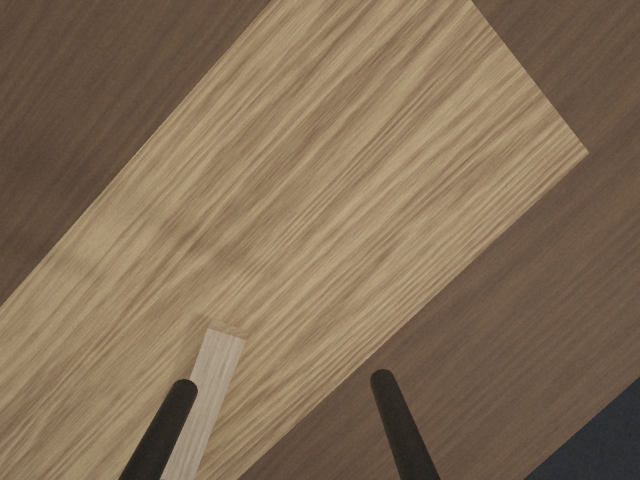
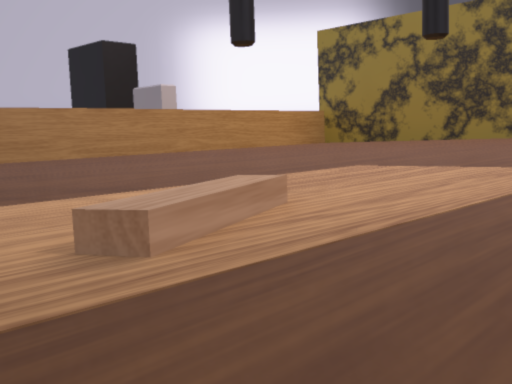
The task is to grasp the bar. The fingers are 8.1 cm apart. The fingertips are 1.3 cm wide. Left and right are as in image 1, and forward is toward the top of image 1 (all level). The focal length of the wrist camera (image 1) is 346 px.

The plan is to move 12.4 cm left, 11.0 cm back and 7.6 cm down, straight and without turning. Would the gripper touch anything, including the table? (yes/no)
yes

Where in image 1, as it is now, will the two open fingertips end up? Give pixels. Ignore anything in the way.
[67, 463] and [180, 456]
